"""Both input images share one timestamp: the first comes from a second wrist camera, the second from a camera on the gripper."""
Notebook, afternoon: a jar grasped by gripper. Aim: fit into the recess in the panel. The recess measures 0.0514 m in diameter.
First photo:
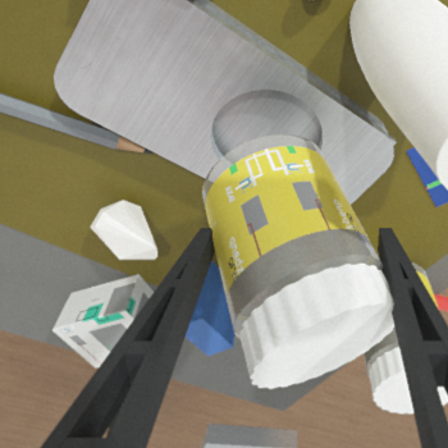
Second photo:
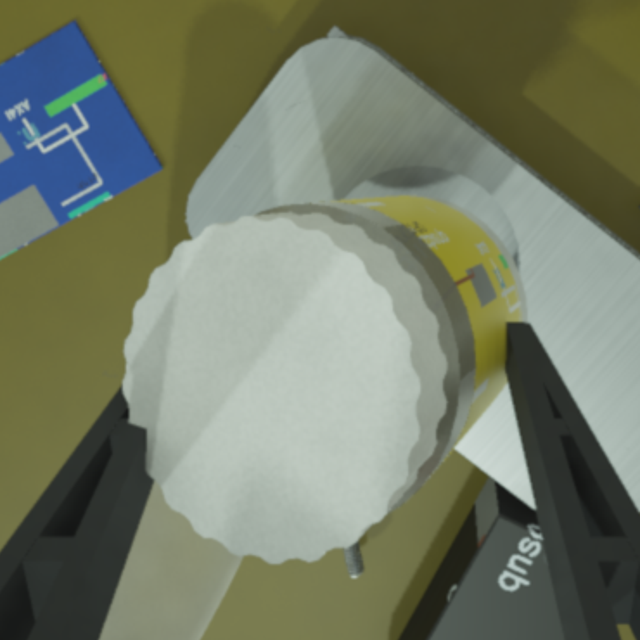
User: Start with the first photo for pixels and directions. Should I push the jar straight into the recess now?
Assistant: Not yet. Tilt the jar's tail end 19° to the left and 10° toward the viewer, pivoting on its leading end. Then guide it straight in.
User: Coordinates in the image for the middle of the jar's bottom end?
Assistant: (264, 177)
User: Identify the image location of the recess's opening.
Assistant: (267, 139)
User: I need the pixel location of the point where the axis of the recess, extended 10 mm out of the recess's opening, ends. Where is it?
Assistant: (266, 152)
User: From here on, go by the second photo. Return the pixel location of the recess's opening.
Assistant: (419, 263)
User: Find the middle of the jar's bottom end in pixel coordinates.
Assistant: (416, 307)
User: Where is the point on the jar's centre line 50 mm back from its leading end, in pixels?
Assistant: (316, 358)
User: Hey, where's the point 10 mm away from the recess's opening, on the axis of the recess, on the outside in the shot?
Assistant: (418, 277)
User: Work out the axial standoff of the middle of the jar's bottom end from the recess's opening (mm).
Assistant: 28.0 mm
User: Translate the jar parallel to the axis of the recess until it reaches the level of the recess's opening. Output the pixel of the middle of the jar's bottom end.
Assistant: (419, 265)
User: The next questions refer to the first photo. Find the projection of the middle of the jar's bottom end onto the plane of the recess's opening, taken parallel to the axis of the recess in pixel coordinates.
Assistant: (267, 139)
